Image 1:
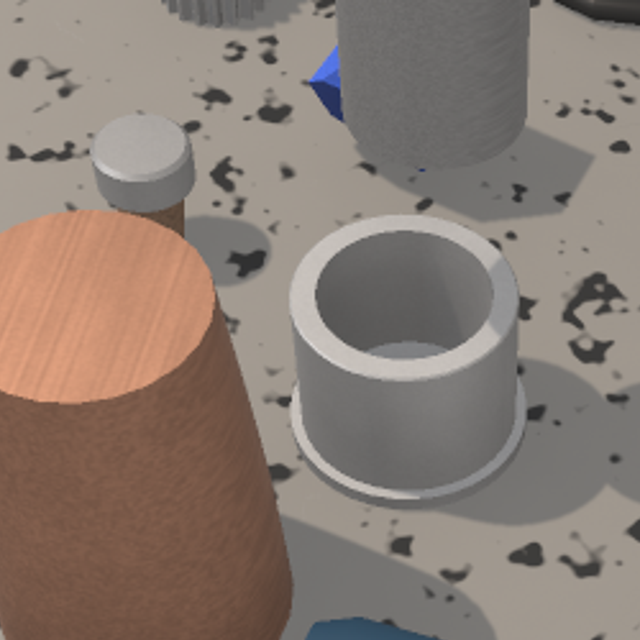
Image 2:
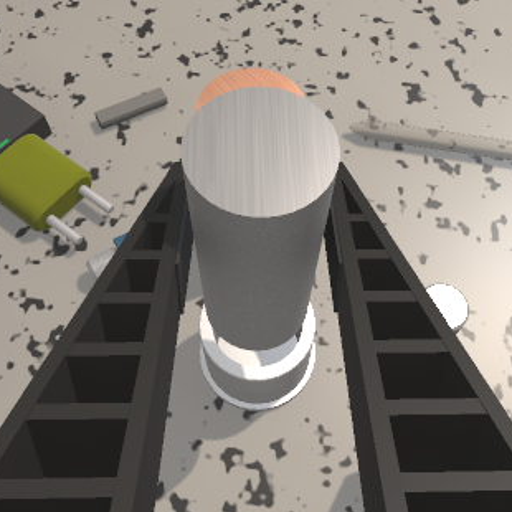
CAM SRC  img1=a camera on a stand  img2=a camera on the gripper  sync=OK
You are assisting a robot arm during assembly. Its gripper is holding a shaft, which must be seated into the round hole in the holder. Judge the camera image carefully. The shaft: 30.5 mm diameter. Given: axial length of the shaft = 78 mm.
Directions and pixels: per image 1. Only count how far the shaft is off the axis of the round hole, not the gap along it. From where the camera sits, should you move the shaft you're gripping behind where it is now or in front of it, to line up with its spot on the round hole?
In front
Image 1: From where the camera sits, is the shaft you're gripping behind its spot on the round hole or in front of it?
Behind
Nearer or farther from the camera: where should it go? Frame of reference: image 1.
nearer
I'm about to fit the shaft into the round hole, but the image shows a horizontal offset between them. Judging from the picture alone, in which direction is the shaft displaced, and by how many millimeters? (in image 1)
Right, 6.1 mm.
